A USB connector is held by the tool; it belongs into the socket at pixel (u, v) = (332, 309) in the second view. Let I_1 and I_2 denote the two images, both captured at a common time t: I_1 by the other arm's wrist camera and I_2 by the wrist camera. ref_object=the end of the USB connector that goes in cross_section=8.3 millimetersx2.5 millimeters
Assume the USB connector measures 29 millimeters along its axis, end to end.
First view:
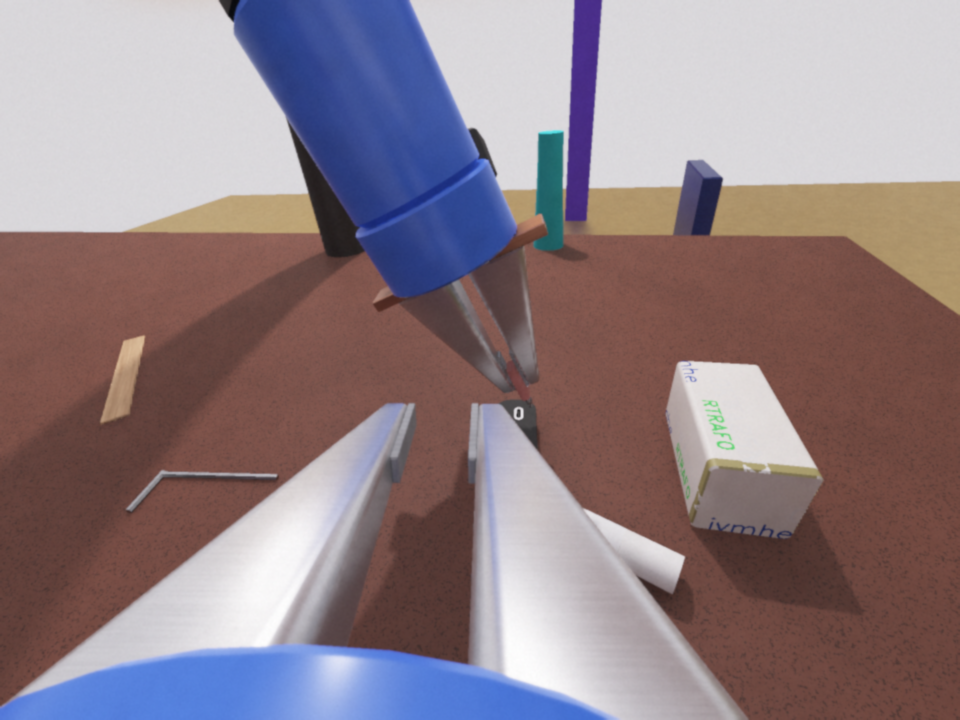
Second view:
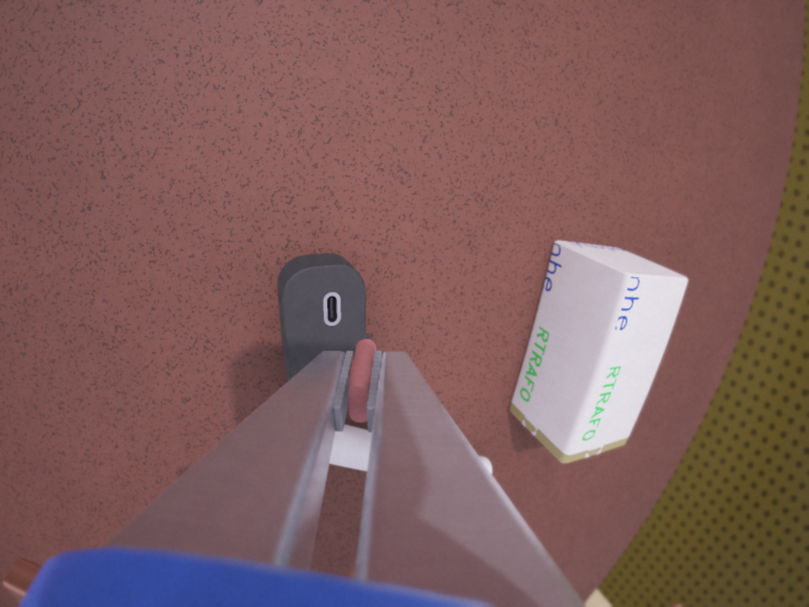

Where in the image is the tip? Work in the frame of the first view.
(530, 403)
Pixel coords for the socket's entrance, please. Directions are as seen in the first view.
(518, 413)
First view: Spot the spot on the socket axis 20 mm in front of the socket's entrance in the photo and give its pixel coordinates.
(518, 388)
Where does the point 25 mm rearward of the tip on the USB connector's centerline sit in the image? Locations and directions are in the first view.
(513, 371)
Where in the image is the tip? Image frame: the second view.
(368, 345)
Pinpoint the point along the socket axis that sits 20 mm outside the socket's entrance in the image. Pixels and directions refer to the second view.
(349, 338)
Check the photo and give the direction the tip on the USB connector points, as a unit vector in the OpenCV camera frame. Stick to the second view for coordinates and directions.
[0.01, -0.39, 0.92]
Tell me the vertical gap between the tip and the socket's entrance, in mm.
13.8 mm
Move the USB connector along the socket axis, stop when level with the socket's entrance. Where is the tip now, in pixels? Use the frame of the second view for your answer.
(355, 325)
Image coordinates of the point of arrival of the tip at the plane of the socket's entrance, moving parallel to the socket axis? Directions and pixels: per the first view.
(530, 420)
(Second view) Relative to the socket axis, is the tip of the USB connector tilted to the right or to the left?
right
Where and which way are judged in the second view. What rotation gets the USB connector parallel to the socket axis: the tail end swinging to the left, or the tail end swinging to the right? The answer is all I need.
right
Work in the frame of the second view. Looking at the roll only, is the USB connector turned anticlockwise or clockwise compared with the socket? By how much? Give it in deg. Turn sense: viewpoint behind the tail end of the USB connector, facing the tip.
anticlockwise, 2 deg
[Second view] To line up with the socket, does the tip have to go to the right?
no
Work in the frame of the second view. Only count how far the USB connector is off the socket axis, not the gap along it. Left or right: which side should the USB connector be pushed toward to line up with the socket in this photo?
left
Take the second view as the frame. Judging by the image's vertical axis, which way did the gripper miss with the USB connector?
Down
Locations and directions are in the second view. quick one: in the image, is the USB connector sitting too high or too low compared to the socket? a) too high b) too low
b
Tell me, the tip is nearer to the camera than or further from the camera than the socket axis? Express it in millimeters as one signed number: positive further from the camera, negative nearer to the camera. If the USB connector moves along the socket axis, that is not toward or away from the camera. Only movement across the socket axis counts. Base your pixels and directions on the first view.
-6.6
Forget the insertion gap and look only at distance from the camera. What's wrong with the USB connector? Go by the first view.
Too close to the camera.
